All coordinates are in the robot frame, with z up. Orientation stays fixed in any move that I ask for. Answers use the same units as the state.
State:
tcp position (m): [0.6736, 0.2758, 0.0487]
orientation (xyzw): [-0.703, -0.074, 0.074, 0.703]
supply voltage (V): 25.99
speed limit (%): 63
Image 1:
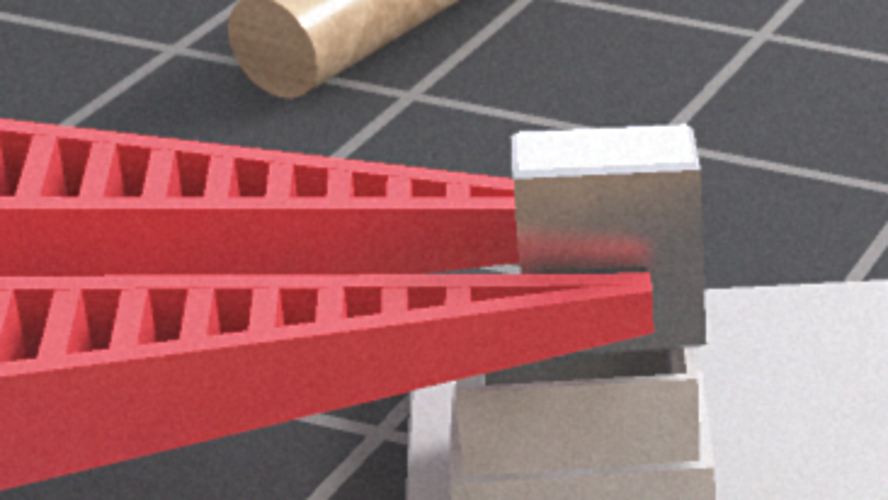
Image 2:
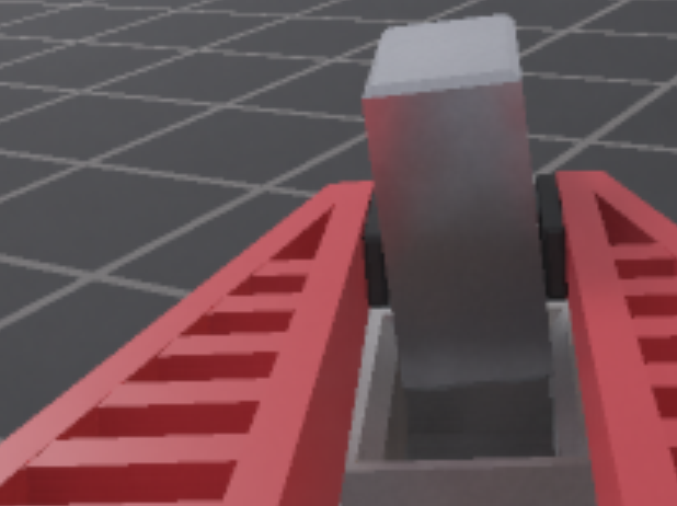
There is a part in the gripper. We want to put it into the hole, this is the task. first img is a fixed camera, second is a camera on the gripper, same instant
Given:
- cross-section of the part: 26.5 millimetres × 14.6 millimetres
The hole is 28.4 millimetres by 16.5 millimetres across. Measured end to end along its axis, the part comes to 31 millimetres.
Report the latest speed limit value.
63%
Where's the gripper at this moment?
[0.6736, 0.2758, 0.0487]
